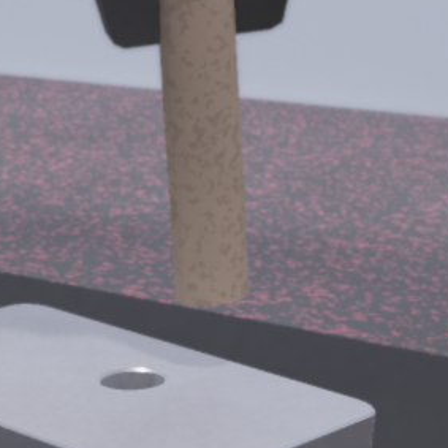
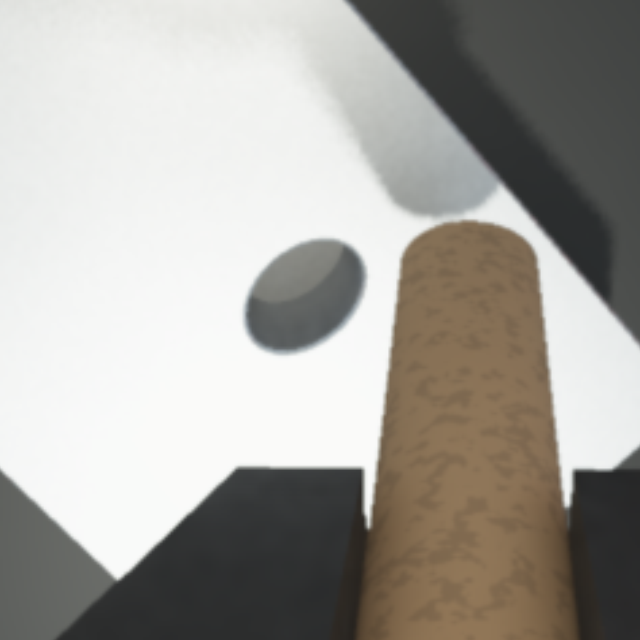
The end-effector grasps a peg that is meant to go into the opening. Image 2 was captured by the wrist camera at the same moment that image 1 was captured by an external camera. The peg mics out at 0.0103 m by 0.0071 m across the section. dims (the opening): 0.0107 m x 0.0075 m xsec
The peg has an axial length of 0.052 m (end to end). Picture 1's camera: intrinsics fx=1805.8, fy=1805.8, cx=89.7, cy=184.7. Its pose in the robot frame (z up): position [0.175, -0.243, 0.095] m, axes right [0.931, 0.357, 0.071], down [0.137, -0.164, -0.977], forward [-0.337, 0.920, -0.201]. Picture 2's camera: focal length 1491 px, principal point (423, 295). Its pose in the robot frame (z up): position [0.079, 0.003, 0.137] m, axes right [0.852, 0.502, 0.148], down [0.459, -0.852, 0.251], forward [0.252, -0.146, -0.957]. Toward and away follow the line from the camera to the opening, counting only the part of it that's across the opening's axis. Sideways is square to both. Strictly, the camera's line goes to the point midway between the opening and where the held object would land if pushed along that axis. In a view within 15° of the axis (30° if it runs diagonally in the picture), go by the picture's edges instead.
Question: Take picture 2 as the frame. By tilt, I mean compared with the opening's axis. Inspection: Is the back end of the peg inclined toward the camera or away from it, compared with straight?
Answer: The back end is inclined 3.3° away from the camera.
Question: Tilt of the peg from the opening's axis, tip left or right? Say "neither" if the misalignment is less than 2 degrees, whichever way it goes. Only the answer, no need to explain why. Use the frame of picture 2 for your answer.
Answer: Right
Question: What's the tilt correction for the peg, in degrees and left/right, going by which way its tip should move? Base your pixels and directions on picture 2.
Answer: 12.8° left
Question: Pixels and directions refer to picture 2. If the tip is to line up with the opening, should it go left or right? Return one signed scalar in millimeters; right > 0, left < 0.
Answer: -12.4
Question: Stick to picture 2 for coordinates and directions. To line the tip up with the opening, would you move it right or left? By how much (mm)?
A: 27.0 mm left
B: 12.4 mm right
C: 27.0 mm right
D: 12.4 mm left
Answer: D
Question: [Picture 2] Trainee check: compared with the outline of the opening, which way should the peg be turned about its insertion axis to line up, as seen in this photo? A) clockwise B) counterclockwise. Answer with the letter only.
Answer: B
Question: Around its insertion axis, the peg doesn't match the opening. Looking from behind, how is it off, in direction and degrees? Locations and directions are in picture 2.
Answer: Clockwise by 39.5°
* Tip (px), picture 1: (212, 294)
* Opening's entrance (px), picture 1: (132, 378)
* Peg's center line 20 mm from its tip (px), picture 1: (204, 160)
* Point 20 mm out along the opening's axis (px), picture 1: (143, 236)
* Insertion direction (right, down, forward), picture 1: [-0.07, 0.98, 0.20]
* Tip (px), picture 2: (469, 265)
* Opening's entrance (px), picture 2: (305, 297)
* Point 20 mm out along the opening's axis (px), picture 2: (326, 371)
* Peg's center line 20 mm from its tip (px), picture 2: (468, 387)
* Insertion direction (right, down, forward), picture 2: [-0.15, -0.25, 0.96]
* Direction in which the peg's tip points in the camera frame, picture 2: [0.03, -0.39, 0.92]
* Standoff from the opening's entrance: 10.8 mm
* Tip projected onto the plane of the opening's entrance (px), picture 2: (445, 234)
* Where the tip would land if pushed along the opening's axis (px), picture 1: (206, 369)
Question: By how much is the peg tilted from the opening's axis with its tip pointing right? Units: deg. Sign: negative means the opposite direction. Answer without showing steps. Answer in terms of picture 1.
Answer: 7.8
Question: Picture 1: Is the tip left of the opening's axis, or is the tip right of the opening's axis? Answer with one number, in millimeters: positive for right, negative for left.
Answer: 10.0
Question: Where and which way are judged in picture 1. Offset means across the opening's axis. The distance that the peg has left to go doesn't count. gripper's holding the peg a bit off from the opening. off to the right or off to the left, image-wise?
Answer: to the right
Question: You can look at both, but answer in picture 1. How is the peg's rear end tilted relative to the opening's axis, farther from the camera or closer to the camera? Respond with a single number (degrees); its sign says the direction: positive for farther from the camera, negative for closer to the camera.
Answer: -10.6
